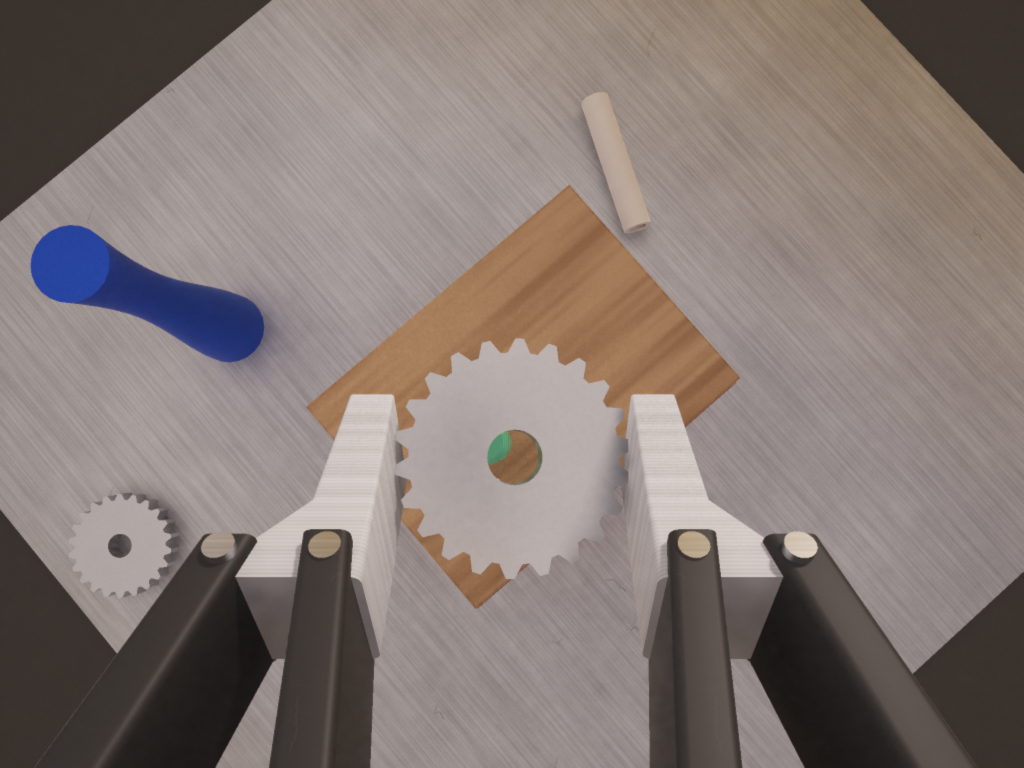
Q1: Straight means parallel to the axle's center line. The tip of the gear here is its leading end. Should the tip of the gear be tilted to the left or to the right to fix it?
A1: The tip should be tilted to the right.
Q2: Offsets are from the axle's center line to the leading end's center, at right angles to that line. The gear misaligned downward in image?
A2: Yes
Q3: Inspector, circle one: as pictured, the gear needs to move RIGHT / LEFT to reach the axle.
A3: Left
